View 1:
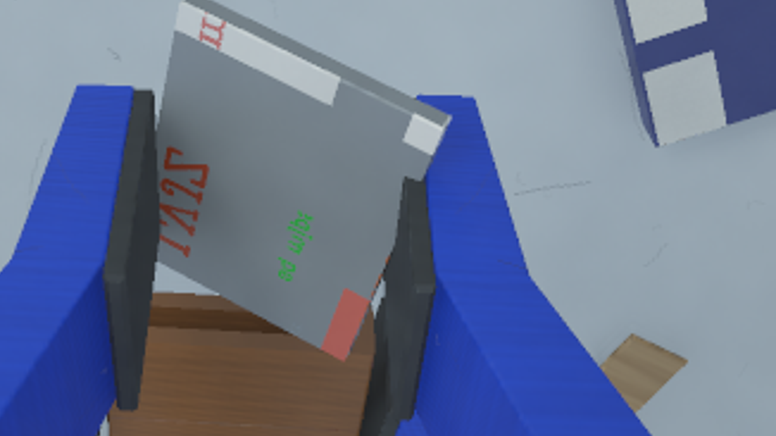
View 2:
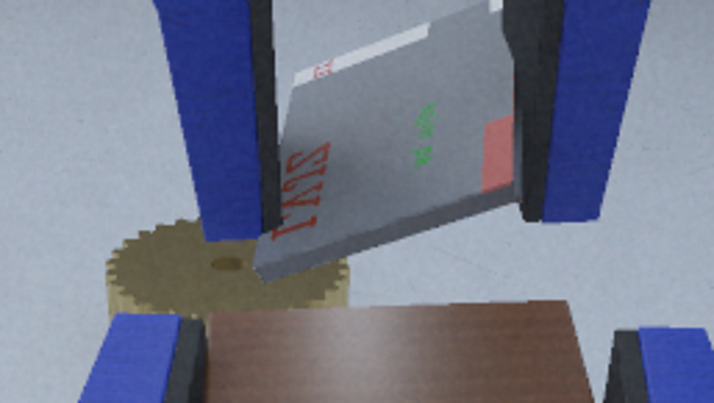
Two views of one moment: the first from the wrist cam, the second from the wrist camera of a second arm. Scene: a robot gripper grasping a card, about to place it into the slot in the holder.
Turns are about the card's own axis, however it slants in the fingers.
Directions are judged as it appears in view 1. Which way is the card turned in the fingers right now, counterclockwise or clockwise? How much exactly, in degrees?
25° clockwise

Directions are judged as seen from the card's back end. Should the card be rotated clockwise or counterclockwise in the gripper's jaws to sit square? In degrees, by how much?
25° counterclockwise

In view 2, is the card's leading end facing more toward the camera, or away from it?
Toward

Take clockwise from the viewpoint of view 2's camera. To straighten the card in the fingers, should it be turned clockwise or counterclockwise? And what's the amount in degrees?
25° clockwise
